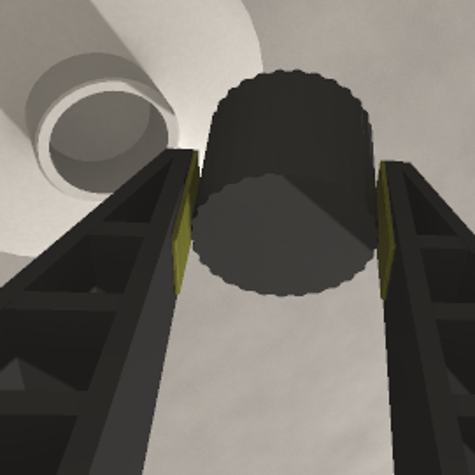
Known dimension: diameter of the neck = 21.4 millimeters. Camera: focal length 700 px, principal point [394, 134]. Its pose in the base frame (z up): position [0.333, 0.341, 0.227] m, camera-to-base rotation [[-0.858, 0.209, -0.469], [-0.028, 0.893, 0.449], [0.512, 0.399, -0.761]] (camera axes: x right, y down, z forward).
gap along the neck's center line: 9.1 mm

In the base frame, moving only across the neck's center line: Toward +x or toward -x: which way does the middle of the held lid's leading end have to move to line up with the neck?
+x

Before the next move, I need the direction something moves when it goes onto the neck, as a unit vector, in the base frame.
[0.00, 0.00, -1.00]

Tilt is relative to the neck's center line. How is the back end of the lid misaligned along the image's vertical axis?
Tilted down
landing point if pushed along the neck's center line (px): [271, 113]

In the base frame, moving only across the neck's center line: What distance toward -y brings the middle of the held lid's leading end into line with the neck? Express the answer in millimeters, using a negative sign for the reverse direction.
0.5

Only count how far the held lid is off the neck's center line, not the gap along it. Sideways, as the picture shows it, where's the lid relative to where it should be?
Too far right

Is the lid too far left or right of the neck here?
right

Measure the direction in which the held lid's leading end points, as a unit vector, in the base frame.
[-0.43, -0.24, -0.87]
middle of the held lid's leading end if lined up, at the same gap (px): [123, 168]
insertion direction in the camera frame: [-0.51, -0.40, 0.76]
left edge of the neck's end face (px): [39, 160]
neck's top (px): [111, 143]
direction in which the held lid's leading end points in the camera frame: [-0.07, -0.65, 0.75]
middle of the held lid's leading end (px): [292, 134]
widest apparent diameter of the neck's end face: 141 px
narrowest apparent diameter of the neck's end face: 118 px
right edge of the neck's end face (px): [177, 128]
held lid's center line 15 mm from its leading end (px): [288, 200]

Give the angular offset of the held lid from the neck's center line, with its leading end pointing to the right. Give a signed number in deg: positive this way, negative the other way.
26
